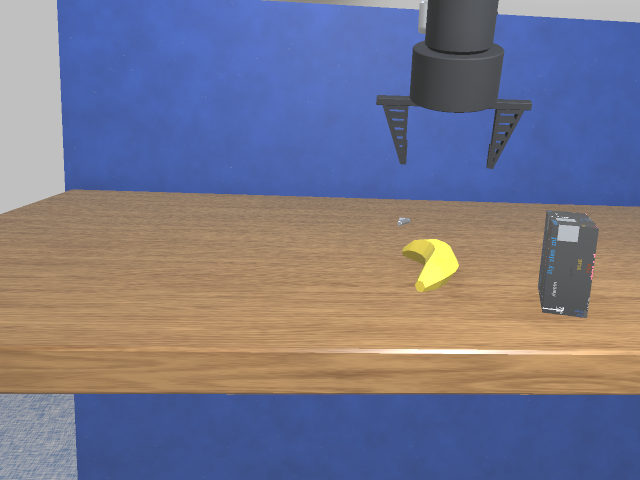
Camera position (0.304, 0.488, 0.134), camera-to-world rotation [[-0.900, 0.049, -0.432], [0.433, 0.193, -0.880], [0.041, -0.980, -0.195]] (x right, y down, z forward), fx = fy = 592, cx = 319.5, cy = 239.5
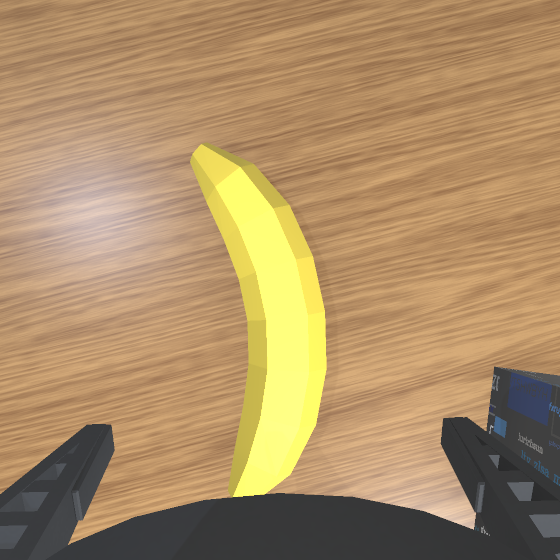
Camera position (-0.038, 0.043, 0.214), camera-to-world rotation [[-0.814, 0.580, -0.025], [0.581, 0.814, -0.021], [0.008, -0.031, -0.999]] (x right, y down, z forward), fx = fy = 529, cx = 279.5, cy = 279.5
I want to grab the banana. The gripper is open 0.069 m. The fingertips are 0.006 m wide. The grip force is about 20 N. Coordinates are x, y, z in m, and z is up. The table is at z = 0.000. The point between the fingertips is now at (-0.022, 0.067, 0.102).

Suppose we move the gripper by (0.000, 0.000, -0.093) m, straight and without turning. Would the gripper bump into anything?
No.
